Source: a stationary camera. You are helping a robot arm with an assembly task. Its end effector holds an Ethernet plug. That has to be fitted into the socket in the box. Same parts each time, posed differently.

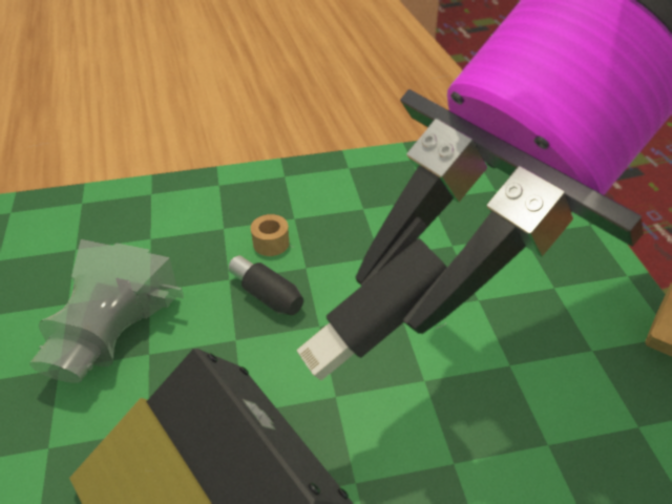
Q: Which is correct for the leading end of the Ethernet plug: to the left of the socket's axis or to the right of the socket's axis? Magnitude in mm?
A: 1.6 mm right
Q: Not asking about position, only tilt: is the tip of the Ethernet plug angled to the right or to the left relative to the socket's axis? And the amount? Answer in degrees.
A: 9° left
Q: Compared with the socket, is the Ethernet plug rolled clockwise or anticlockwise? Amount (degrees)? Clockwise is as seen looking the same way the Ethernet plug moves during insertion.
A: 0°
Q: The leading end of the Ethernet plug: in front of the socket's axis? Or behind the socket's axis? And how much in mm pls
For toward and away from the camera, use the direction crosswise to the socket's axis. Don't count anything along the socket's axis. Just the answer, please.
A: 4.1 mm in front

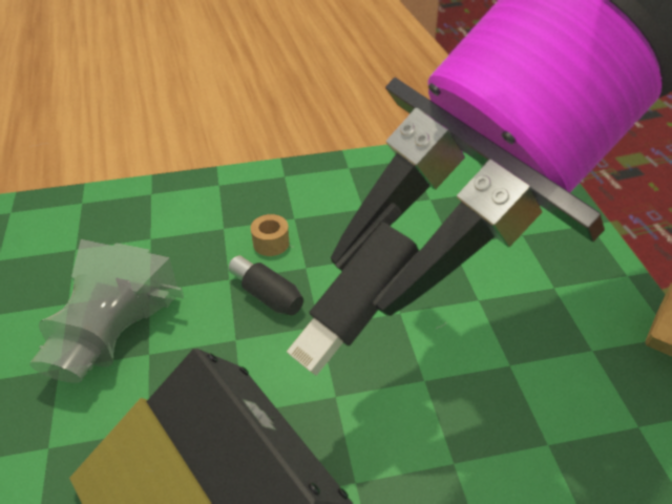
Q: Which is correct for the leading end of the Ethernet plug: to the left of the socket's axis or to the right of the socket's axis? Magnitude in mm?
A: 0.6 mm left
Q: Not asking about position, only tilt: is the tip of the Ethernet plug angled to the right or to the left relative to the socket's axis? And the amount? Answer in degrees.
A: 3° right
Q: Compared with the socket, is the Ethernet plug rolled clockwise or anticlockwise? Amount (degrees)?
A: 6° anticlockwise
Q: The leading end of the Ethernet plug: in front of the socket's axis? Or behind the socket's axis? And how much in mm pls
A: 1.4 mm in front

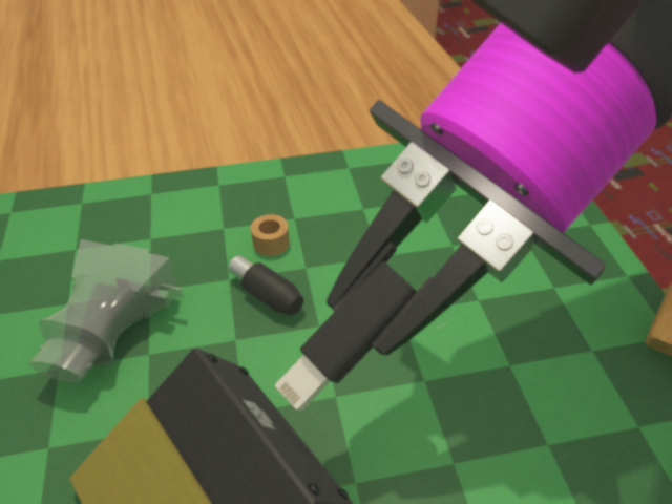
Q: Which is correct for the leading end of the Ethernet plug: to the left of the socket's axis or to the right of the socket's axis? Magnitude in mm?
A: 3.9 mm right
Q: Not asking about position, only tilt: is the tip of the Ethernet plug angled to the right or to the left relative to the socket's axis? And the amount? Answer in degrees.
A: 2° left
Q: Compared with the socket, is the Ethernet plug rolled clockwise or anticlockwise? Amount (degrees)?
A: 13° anticlockwise
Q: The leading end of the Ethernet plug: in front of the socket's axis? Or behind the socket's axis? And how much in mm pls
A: 2.3 mm in front

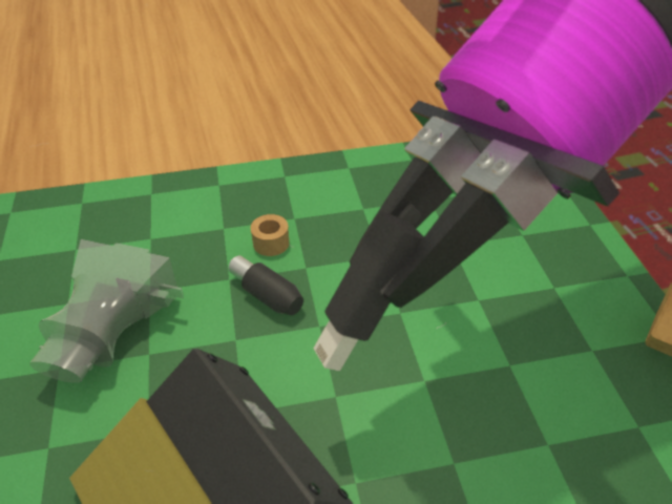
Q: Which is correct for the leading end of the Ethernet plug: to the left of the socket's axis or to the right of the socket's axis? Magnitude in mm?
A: 4.9 mm right
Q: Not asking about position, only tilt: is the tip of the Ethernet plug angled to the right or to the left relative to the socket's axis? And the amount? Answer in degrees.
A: 11° right
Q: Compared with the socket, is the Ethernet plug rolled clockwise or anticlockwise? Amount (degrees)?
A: 20° clockwise
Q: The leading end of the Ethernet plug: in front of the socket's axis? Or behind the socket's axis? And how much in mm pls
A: 8.9 mm behind

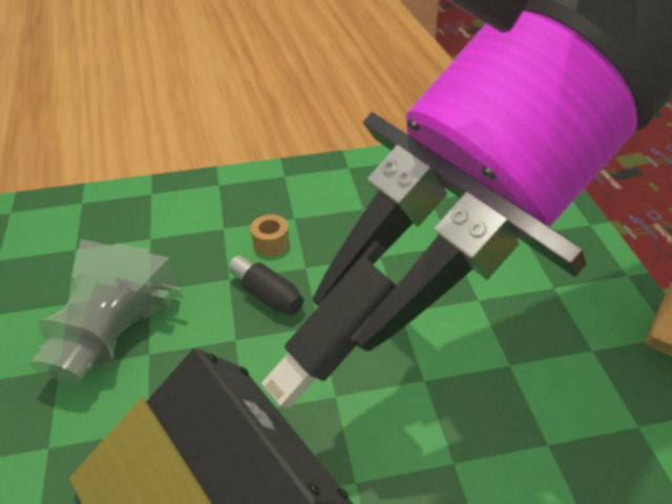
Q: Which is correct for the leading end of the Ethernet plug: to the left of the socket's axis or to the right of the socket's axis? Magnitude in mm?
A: 0.0 mm
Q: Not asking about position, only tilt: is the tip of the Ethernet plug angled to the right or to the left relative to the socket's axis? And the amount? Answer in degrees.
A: 0°
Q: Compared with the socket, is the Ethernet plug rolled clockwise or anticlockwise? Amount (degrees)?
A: 0°
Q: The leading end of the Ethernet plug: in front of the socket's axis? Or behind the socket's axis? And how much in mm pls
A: 0.0 mm

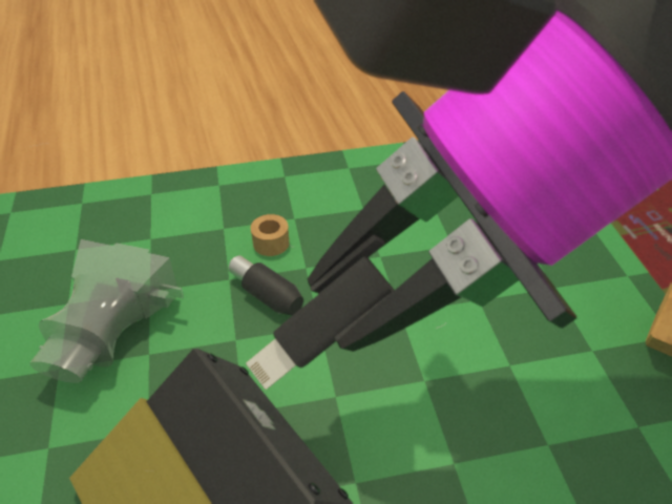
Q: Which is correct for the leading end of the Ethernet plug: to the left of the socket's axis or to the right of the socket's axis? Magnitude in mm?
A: 9.5 mm left
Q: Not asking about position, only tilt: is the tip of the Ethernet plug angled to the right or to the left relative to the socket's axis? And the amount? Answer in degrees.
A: 9° left
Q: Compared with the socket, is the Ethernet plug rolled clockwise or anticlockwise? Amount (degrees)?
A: 26° anticlockwise
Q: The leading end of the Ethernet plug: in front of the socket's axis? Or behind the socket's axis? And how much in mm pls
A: 5.7 mm behind

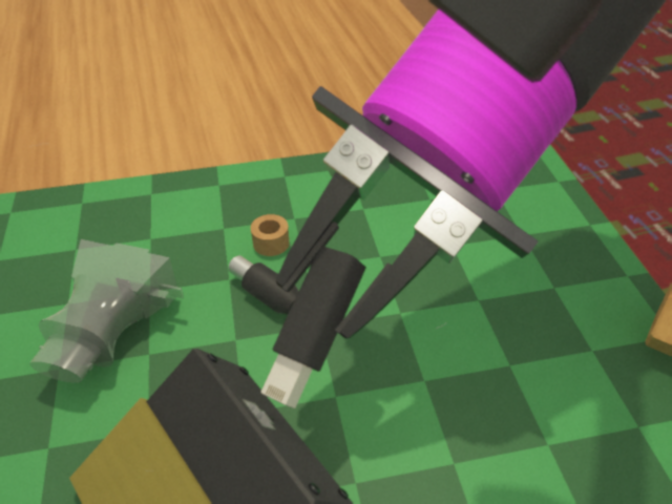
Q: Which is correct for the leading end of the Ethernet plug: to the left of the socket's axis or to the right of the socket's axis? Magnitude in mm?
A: 1.7 mm right
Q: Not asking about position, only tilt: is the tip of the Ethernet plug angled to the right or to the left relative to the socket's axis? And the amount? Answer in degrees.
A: 18° right
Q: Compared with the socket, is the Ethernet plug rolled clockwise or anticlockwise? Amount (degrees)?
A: 2° clockwise
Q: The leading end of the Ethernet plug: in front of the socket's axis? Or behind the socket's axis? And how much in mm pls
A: 2.8 mm behind

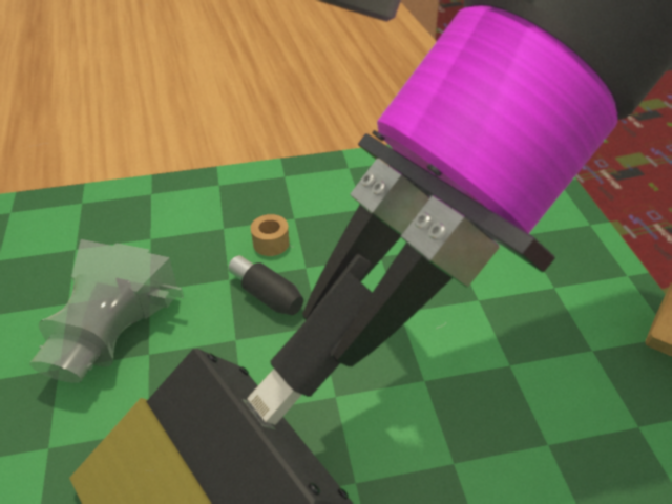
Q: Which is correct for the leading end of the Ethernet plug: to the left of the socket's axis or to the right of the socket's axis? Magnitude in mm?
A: 0.1 mm left
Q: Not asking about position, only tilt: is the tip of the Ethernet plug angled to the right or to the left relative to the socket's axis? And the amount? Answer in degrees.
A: 0°
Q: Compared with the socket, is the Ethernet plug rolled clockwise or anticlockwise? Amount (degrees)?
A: 0°
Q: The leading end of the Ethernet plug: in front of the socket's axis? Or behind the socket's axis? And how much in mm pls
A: 0.0 mm
